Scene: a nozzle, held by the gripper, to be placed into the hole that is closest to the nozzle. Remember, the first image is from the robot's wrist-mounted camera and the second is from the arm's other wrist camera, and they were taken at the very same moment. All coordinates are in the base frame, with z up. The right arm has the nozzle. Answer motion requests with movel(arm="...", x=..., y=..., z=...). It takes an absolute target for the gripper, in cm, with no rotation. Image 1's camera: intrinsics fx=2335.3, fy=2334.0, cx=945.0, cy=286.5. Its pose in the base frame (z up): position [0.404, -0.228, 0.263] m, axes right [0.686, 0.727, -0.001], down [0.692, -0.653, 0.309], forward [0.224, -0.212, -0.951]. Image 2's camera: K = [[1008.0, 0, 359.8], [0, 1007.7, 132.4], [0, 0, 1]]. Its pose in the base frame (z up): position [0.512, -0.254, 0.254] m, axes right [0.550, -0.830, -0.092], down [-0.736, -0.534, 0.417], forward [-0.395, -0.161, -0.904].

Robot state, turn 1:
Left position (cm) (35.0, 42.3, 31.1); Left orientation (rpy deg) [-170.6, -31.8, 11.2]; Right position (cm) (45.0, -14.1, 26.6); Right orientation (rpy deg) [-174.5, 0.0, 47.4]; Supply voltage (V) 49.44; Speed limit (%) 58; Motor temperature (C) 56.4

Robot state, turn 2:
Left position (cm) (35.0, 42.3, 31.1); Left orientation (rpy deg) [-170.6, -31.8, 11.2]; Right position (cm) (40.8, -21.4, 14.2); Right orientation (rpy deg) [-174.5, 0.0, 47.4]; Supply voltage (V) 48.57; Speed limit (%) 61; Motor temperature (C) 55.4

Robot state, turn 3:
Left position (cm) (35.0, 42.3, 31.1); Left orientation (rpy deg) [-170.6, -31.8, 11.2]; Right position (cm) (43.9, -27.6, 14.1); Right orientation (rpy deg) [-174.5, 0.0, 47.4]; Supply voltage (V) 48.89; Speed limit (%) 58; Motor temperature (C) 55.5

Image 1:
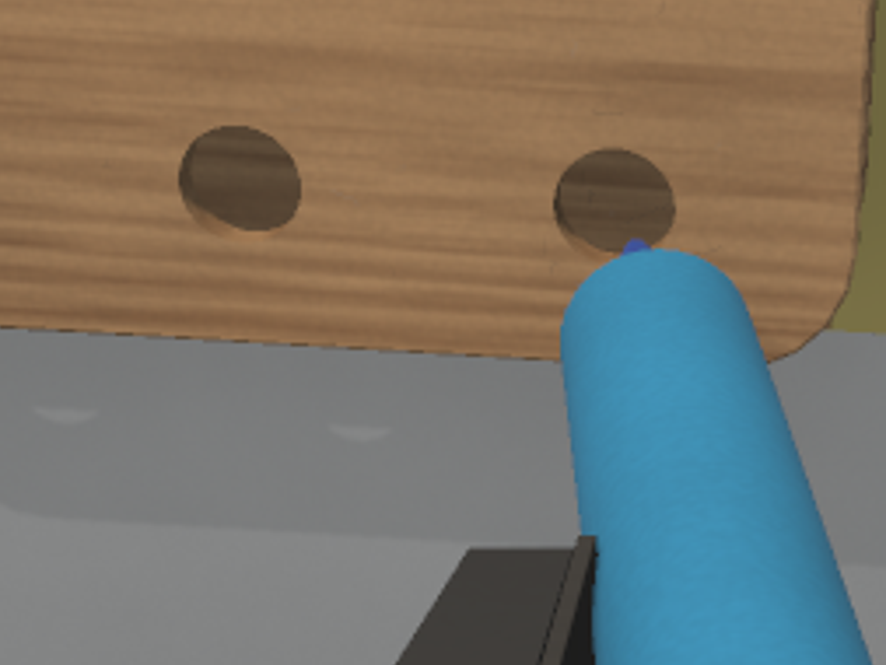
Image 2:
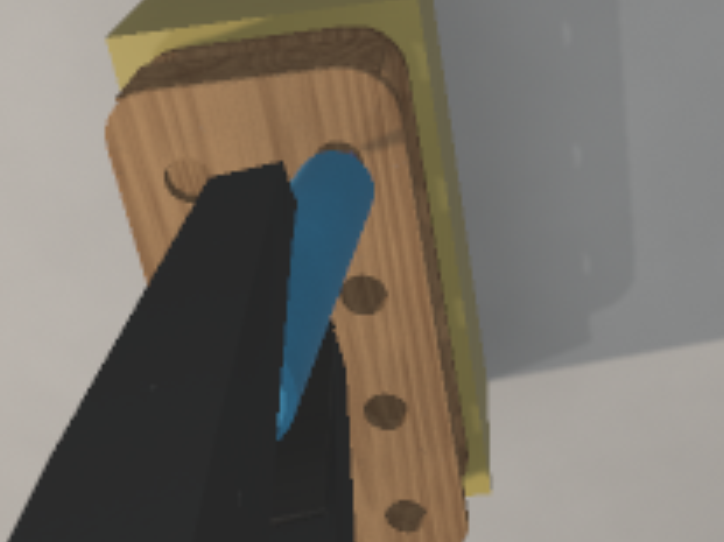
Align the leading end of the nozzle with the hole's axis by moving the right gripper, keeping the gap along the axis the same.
movel(arm="right", x=43.5, y=-27.5, z=14.1)
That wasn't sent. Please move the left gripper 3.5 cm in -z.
movel(arm="left", x=35.0, y=42.3, z=27.6)
